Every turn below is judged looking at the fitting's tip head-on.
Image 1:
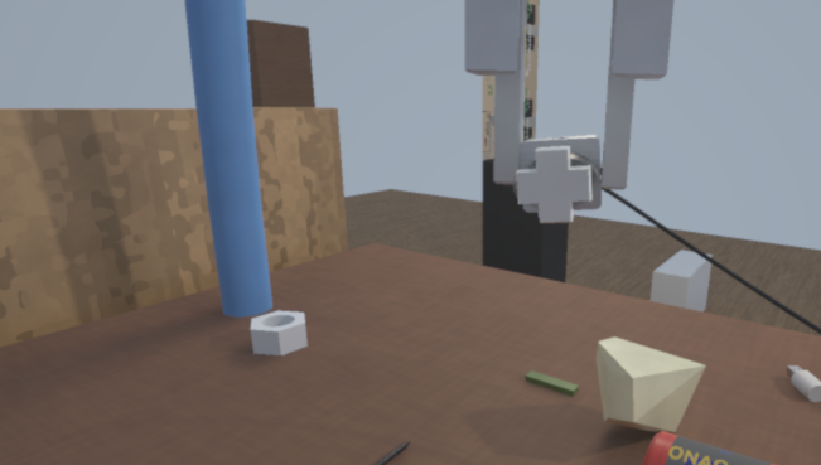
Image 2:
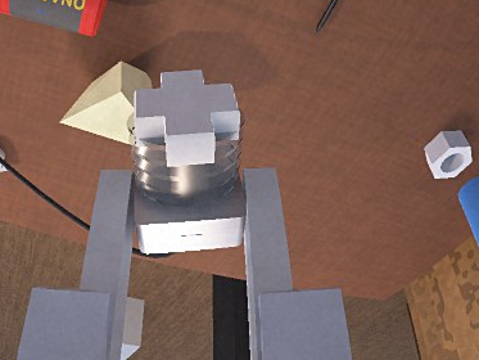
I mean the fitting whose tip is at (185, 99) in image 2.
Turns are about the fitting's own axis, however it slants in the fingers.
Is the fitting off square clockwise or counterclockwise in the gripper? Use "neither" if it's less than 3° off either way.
Counterclockwise
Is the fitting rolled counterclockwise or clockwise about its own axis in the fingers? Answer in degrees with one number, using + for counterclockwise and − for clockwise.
6
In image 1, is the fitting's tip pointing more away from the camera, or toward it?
Toward
